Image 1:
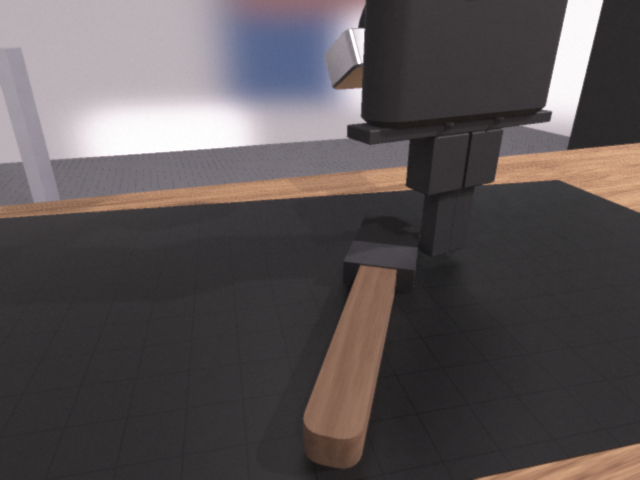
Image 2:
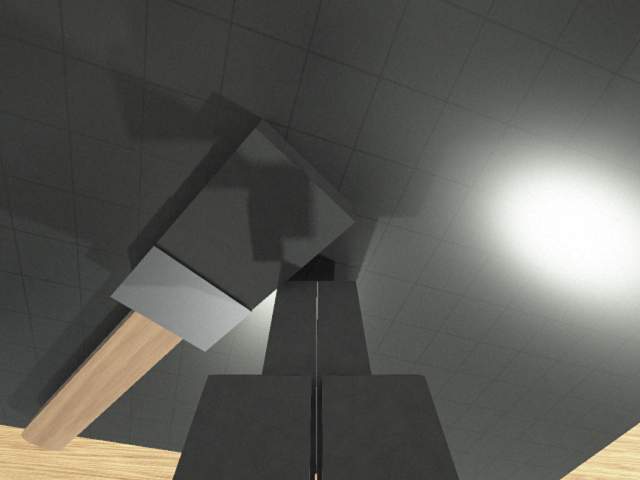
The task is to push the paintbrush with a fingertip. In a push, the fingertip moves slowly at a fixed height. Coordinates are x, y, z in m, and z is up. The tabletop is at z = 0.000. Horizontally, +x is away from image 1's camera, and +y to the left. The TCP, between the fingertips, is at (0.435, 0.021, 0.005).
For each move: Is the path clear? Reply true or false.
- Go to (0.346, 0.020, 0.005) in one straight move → true
